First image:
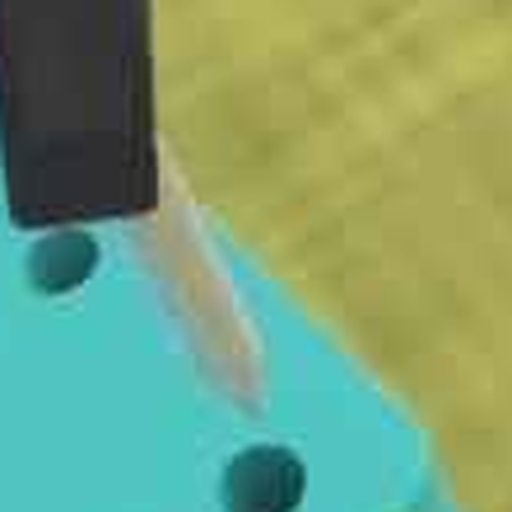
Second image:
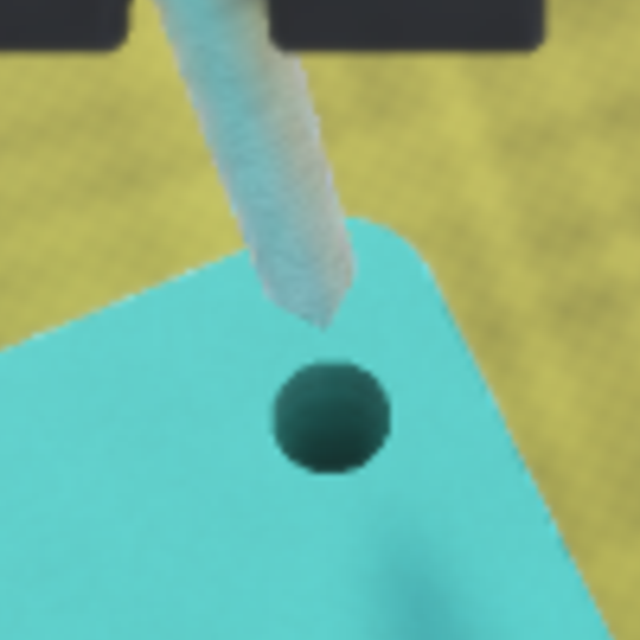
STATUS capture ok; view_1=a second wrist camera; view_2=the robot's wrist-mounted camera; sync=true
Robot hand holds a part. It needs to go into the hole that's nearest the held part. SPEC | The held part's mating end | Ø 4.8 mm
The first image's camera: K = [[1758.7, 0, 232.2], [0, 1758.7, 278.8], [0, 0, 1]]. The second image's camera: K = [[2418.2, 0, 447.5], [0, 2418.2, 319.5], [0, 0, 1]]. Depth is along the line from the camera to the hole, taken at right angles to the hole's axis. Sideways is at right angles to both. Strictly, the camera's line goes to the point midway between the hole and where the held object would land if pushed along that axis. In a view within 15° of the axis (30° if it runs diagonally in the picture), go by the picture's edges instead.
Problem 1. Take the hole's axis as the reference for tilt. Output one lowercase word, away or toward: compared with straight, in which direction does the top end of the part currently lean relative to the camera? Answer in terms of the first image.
away
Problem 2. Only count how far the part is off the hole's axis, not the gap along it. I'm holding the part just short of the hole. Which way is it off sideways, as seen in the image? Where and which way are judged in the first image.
Right.
